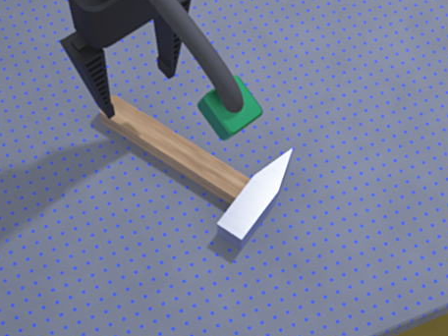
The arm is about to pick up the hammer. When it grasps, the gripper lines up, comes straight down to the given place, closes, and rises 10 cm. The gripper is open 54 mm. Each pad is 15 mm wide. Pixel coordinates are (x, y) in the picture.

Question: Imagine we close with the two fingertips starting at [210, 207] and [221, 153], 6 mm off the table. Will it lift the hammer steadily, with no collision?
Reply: Yes
